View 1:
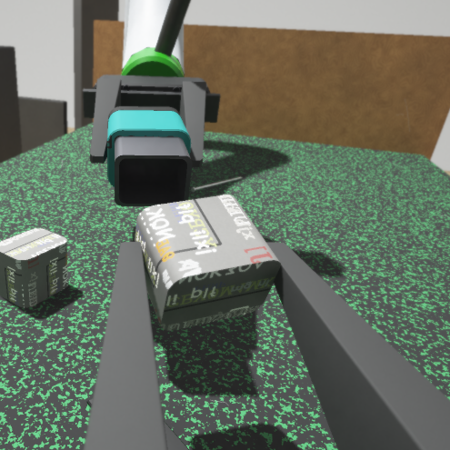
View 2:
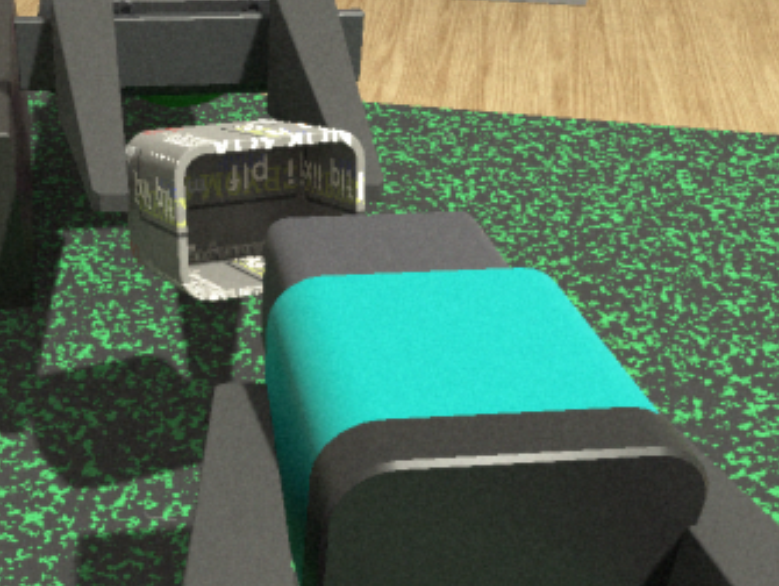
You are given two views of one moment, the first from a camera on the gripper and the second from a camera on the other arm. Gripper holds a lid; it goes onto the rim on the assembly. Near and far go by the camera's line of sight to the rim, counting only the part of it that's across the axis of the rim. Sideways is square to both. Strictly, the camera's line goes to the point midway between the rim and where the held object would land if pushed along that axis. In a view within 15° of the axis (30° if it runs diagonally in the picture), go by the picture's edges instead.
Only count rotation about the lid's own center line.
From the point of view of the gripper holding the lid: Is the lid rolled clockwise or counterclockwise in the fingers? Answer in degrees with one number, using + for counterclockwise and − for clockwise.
-2
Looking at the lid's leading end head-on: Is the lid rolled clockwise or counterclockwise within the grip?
Counterclockwise
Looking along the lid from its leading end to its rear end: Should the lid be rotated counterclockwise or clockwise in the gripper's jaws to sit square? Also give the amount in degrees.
2° clockwise
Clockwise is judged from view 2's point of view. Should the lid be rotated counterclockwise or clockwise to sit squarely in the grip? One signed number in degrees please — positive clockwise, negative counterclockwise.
2
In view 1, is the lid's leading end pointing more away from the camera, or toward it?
Away
